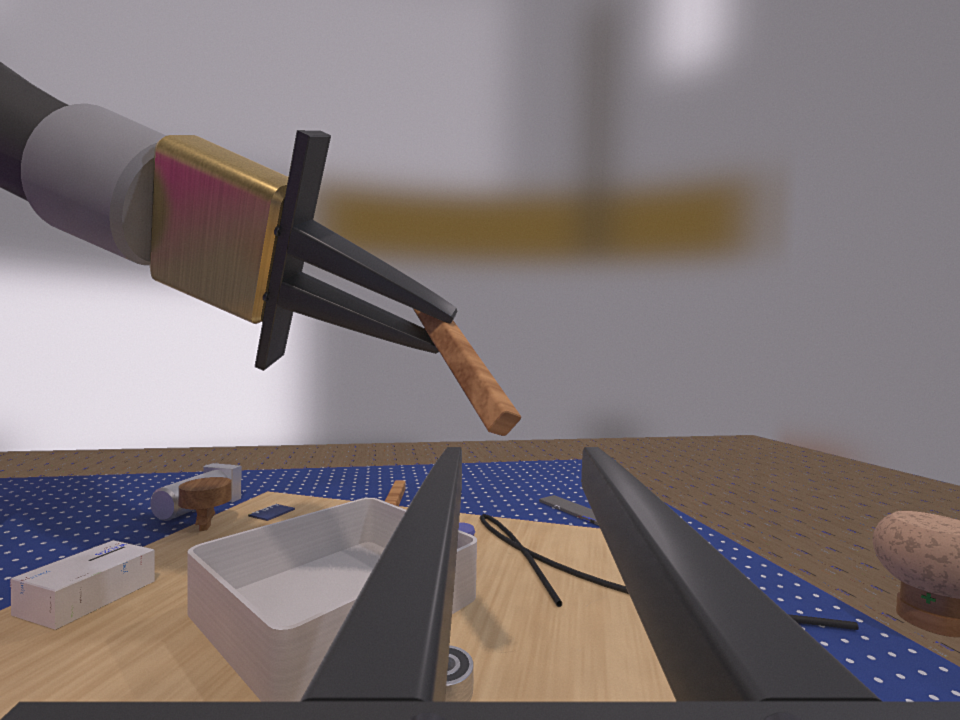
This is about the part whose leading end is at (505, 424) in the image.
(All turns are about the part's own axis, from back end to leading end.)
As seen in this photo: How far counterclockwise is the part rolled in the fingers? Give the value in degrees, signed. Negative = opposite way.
-18

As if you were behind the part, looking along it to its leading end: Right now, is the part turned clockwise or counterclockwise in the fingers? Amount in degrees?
18 deg counterclockwise

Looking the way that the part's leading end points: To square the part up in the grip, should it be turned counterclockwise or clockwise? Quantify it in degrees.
18 deg clockwise

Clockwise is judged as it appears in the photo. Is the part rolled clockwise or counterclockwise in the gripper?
clockwise
